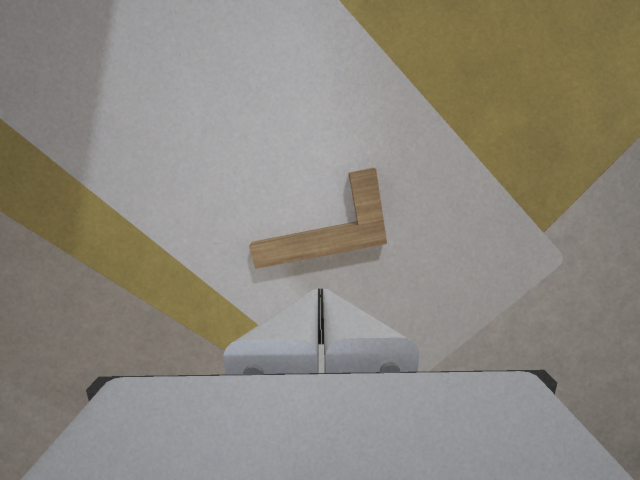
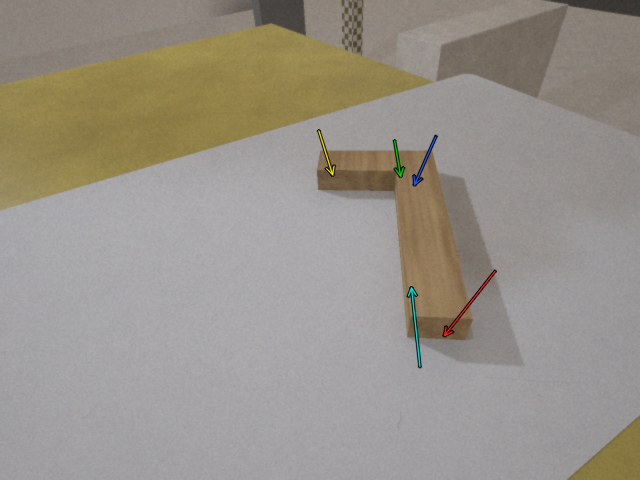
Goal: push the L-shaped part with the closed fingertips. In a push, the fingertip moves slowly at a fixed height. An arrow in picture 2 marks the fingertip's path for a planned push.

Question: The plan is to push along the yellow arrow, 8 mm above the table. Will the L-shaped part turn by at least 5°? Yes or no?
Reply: Yes
